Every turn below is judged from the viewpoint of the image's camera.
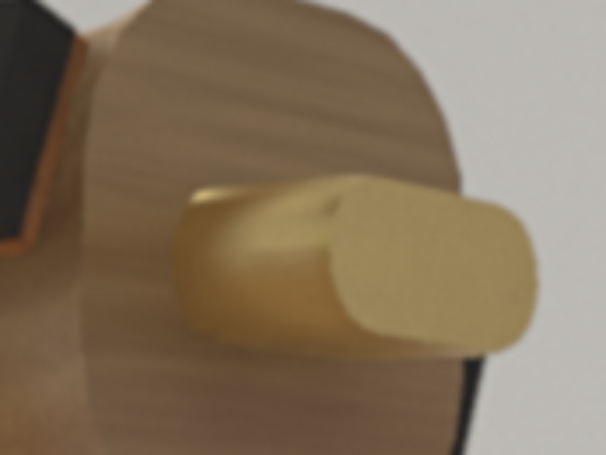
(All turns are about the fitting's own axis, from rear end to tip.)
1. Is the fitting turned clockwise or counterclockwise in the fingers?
Counterclockwise
